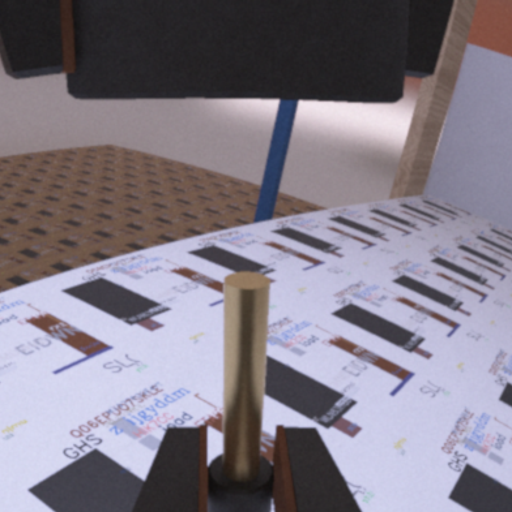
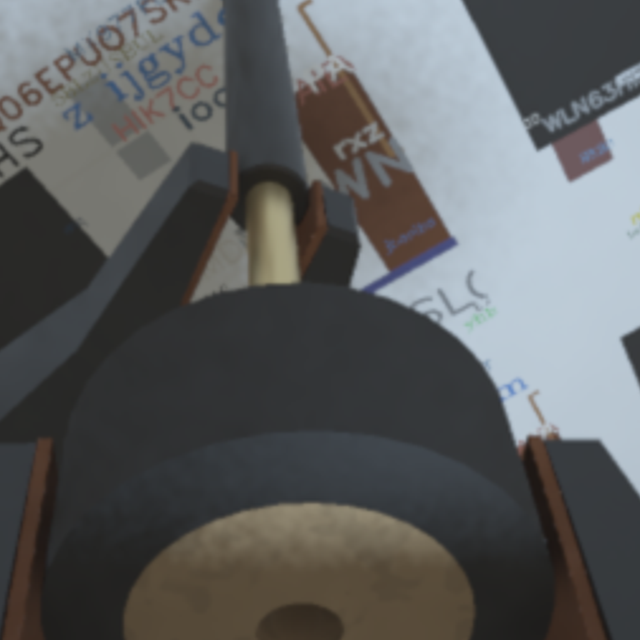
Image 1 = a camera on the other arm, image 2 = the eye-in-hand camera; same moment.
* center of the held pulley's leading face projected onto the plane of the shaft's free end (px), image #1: (233, 271)
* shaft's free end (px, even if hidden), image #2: (279, 343)
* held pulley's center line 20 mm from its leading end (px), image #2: (299, 624)

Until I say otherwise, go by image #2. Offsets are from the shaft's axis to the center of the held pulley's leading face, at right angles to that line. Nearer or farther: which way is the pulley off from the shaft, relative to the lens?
Nearer

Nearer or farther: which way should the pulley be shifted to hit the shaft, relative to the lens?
Farther
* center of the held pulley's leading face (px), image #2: (288, 469)
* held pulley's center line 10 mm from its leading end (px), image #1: (235, 18)
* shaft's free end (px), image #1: (247, 280)
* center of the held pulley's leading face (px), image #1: (235, 88)
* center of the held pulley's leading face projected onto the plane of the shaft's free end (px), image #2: (277, 314)

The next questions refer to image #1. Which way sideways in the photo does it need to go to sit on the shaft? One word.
right
